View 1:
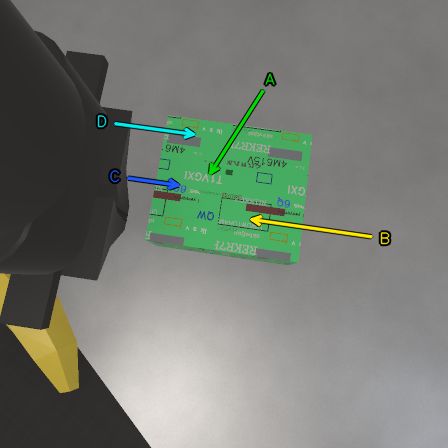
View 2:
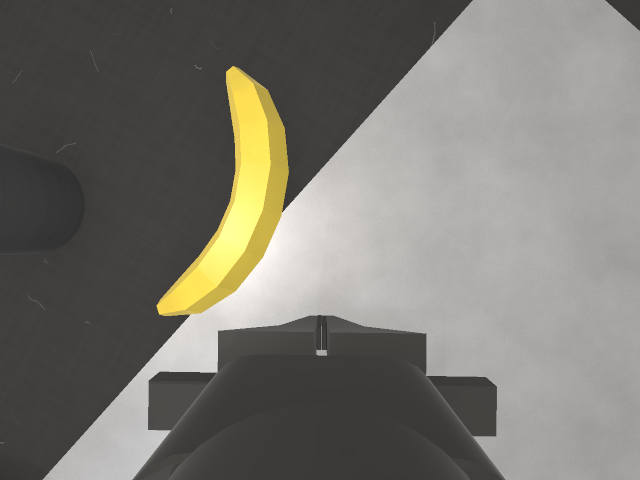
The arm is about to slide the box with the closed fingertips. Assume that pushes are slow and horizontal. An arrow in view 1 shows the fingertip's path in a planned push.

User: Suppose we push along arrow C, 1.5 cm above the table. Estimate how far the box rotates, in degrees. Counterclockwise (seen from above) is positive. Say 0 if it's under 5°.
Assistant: 0

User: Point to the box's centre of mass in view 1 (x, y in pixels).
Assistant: (230, 193)
